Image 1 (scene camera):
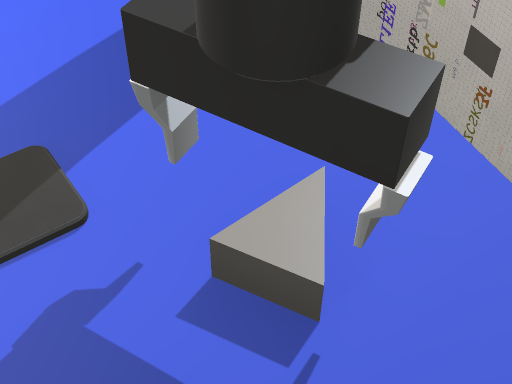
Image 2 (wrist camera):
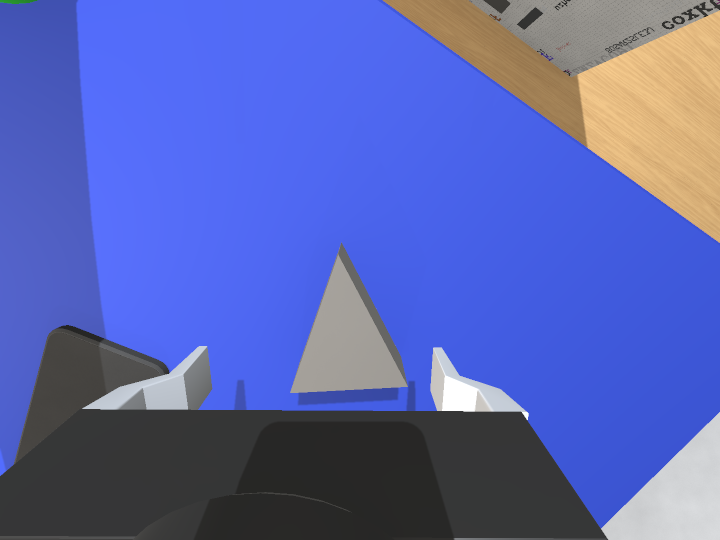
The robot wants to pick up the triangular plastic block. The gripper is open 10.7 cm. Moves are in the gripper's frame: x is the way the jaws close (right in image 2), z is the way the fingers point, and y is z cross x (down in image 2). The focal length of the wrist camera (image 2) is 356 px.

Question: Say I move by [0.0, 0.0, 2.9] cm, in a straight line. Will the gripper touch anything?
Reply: No

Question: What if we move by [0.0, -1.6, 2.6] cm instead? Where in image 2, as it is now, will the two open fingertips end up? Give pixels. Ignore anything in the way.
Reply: [226, 316] and [424, 317]

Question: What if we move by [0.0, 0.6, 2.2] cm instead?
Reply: [227, 356] and [423, 357]
